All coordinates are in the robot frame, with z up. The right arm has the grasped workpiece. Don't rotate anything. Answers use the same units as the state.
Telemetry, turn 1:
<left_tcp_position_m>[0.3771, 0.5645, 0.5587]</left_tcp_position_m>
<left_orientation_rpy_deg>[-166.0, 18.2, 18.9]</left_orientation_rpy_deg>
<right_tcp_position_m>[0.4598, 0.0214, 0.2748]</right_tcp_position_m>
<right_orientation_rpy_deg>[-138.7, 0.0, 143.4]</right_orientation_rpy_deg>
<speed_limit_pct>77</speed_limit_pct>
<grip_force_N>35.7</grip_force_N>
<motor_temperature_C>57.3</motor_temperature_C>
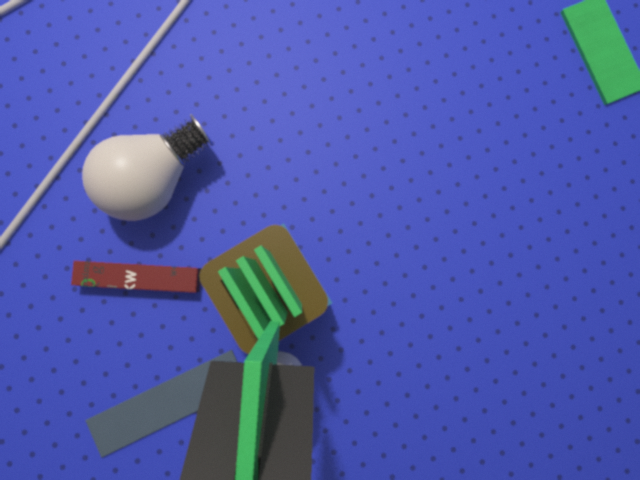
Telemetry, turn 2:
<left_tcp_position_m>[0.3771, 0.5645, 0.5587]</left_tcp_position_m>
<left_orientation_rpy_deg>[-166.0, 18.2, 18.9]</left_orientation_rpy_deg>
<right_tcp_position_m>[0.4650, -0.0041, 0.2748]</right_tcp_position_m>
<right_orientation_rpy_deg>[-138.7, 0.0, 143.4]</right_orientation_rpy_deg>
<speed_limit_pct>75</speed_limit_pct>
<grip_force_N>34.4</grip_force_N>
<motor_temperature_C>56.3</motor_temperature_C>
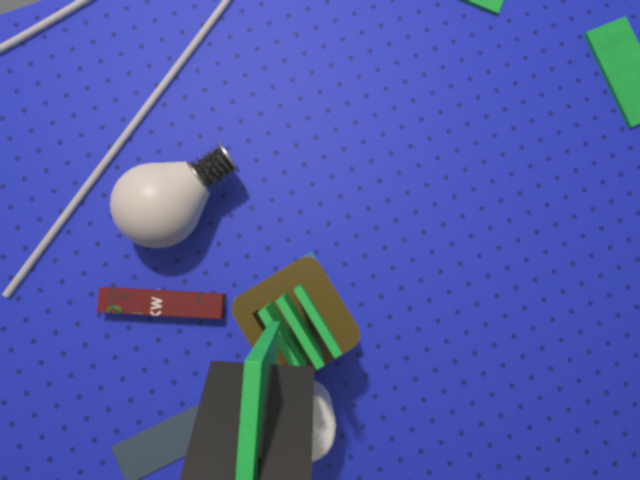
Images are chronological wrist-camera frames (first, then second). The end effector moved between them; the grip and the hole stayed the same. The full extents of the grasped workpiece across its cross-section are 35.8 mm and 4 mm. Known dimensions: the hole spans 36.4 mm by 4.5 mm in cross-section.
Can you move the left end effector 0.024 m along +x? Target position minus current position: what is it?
[0.0240, 0.0000, 0.0000]
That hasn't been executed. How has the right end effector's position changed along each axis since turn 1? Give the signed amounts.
[0.0052, -0.0255, 0.0000]
